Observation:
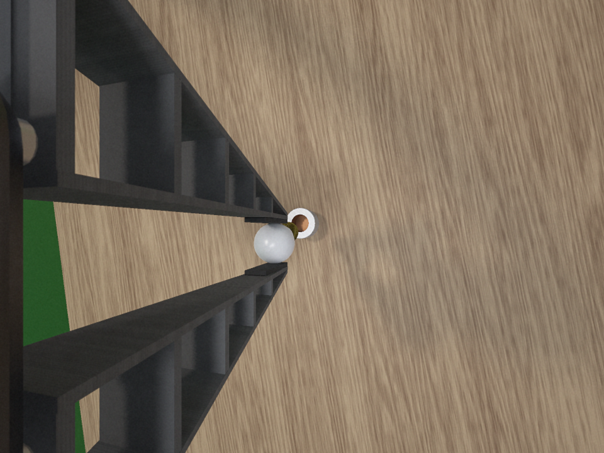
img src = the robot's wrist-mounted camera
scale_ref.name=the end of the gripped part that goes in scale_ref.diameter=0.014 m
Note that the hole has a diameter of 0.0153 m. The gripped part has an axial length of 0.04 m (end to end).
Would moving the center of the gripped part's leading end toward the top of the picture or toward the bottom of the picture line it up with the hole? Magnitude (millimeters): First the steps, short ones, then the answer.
Leading end at (289, 231), hole at (300, 223)
Gap along the axis ≈ 43.1 mm
Pushed straight in, it lands at (303, 231)
Its miss has a component of 7.8 px toward the bottom of the picture
Scale that way ≈ 1.18 px/mm
Offset = 7.8 / 1.18 = 6.6 mm
Answer: 6.6 mm up

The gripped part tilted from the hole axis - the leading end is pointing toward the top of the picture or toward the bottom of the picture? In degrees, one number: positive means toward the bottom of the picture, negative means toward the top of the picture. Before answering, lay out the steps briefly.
Leading end at (289, 231)
30 mm back along its center line: (273, 243)
If it were straight, that would be at (273, 232)
The difference has a component of 11.5 px toward the bottom of the picture
At about 1.8 px/mm, that's 11.5 / 1.8 = 6.4 mm
Its back end leans asin(6.4 / 30) = 12° that way, so its leading end points toward the top of the picture
Answer: -12
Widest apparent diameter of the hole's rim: 18 px
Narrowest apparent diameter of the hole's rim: 17 px
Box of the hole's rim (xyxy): [291, 214, 308, 232]
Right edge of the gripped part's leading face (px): (298, 231)
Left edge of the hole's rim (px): (291, 223)
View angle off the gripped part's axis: 21°
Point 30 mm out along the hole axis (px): (290, 222)
